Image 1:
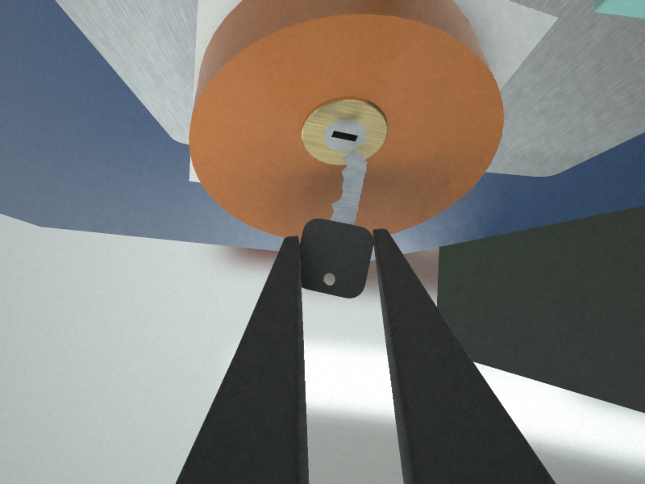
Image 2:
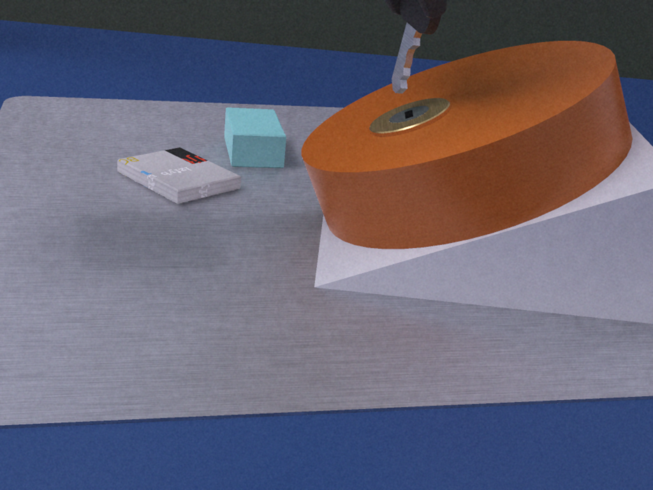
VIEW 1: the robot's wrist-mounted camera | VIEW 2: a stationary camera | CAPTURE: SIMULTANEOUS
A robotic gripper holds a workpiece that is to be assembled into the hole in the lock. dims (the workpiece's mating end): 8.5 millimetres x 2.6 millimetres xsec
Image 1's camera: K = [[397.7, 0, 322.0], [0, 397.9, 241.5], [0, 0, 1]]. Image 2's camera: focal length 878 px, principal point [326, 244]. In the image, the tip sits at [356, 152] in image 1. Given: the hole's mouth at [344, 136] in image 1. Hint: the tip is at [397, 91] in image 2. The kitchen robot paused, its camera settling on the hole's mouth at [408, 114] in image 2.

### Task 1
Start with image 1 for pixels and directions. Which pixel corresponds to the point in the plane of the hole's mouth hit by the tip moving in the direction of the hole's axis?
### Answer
[354, 134]

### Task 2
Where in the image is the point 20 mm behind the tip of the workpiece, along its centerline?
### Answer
[343, 211]

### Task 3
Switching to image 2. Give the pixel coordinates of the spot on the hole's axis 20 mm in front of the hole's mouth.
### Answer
[391, 60]

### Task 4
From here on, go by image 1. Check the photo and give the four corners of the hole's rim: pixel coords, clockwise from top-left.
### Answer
[333, 130], [358, 135], [355, 141], [331, 136]

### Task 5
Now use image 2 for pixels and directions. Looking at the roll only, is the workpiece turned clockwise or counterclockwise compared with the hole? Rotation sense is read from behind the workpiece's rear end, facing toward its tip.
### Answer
Counterclockwise

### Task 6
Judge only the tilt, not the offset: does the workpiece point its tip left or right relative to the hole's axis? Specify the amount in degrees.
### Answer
Left, 31°

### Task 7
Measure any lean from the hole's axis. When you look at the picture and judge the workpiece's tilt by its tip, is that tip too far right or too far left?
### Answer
The tip is too far left.

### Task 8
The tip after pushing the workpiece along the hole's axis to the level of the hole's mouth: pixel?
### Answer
[404, 113]

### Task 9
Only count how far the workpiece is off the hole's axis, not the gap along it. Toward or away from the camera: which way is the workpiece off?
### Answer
Away from the camera

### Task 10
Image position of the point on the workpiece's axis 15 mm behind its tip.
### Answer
[408, 51]

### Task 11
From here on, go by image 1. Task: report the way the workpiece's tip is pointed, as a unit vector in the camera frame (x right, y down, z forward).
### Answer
[0.21, -0.98, 0.05]

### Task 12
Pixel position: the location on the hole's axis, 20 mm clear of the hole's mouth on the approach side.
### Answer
[349, 181]

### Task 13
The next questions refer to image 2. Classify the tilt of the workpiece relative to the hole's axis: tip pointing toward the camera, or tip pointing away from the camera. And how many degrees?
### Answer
Away, 8°

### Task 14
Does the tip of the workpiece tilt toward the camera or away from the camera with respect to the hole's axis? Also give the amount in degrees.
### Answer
Away, 8°

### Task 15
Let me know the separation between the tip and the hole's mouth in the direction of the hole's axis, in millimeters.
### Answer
8.2 mm

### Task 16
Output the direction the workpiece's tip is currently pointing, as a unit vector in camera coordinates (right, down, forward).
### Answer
[-0.21, 0.84, 0.50]

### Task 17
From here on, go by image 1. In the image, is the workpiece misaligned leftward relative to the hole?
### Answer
No

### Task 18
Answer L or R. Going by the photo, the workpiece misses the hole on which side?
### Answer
R
